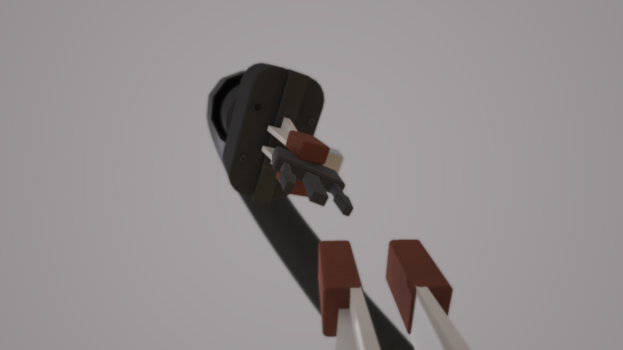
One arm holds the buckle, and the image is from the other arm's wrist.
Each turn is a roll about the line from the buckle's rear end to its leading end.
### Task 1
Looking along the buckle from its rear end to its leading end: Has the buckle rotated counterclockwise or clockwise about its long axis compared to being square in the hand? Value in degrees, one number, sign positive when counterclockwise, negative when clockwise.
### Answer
7.4
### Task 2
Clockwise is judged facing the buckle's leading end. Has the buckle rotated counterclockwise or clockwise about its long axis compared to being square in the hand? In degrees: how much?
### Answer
7.4 degrees clockwise
